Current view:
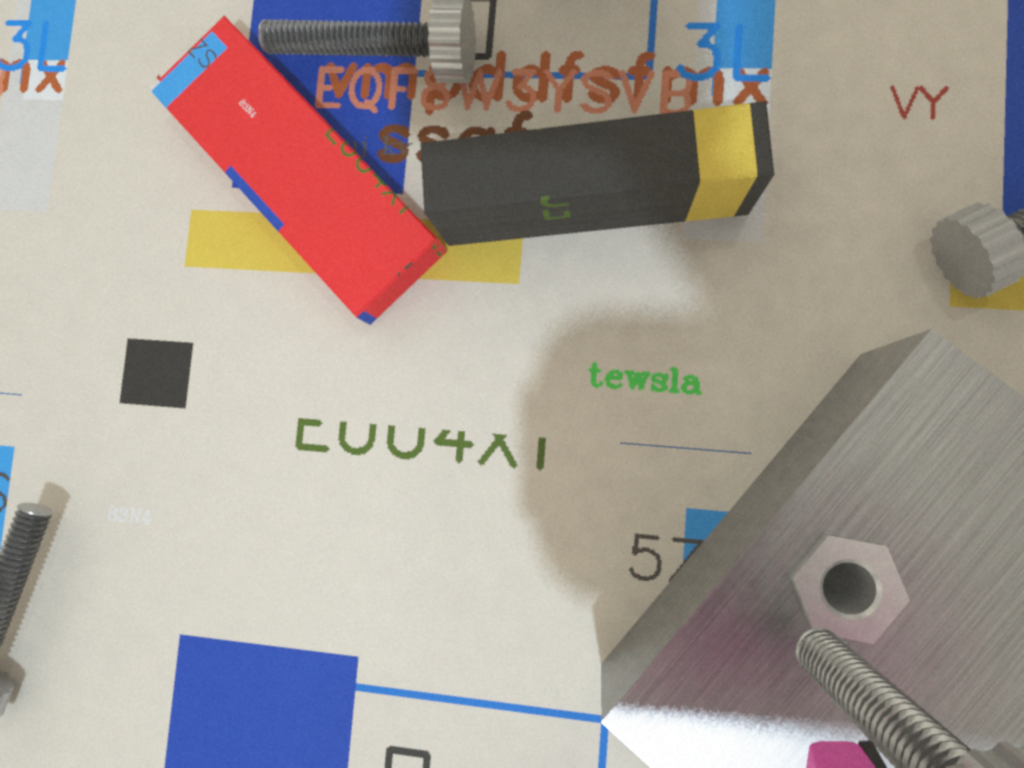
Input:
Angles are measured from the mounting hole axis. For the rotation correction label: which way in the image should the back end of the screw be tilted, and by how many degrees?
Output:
Left, 7°
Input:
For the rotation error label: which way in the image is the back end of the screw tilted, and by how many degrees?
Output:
Right, 7°
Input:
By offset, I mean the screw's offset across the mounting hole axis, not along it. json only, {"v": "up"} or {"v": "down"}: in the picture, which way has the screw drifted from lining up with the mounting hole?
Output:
{"v": "down"}
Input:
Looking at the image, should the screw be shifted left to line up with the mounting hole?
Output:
No
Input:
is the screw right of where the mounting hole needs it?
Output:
no
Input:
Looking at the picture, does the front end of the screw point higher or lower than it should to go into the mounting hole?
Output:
higher
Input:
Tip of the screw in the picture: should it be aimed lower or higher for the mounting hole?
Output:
lower
